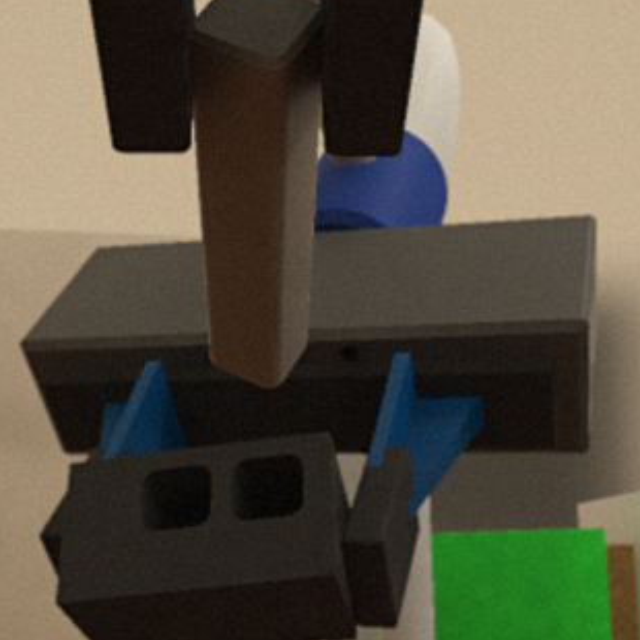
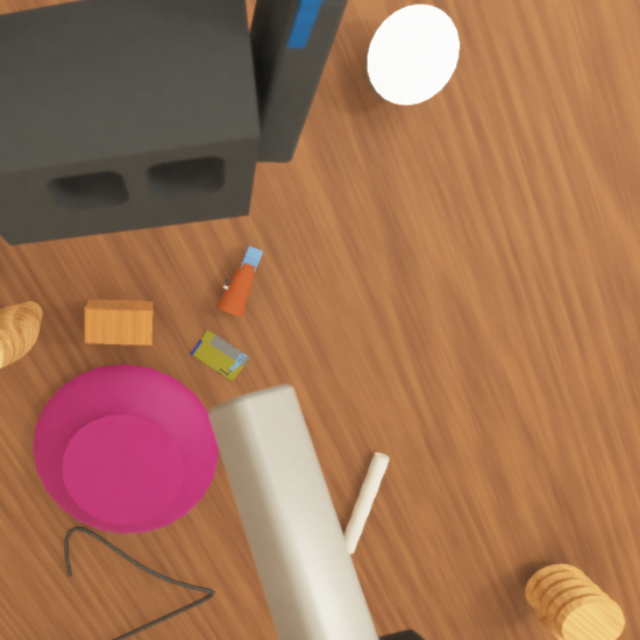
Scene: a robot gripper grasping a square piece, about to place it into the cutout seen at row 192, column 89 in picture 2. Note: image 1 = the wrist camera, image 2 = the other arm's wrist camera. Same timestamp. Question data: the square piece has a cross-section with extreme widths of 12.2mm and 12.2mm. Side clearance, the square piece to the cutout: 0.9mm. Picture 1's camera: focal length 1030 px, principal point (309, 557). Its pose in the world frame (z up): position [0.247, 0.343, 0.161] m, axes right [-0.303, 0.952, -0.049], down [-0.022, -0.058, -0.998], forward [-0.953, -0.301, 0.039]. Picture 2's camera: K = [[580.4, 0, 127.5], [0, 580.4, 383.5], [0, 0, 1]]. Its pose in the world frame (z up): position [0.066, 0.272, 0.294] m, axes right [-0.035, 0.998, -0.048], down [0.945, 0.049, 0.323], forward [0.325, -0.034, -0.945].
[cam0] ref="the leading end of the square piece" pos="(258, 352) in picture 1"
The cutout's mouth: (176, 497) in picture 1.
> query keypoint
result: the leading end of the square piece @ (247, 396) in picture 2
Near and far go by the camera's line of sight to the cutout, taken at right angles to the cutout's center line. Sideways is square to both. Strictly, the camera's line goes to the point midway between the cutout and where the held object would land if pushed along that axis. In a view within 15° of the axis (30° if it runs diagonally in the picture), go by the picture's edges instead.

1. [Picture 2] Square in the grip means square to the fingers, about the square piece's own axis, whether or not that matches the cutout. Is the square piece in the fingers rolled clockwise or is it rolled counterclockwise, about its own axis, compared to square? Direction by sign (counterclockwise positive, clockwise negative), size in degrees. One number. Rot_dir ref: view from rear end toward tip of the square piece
-29

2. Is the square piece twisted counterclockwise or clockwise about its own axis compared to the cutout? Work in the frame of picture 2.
clockwise

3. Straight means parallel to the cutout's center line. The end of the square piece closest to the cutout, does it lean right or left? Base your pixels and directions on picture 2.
It leans left.

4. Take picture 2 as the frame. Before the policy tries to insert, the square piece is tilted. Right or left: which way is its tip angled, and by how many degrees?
Left, 12 degrees

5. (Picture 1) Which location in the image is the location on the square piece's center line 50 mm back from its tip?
(257, 64)

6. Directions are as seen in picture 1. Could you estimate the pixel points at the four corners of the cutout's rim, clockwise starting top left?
(143, 471), (211, 463), (210, 524), (139, 532)

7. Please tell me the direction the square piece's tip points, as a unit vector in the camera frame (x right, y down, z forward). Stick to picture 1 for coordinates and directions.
[-0.04, 0.46, 0.89]

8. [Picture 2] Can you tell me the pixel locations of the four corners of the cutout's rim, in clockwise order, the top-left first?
(41, 179), (120, 168), (131, 203), (62, 212)

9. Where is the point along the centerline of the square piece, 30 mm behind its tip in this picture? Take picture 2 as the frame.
(304, 569)

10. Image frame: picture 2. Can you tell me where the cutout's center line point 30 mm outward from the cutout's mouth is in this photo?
(99, 352)

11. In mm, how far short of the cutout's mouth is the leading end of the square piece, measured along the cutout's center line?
39.9 mm

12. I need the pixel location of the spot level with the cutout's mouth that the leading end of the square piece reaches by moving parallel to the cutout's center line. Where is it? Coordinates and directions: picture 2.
(226, 177)

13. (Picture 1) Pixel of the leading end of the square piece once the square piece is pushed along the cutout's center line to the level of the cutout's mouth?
(304, 488)
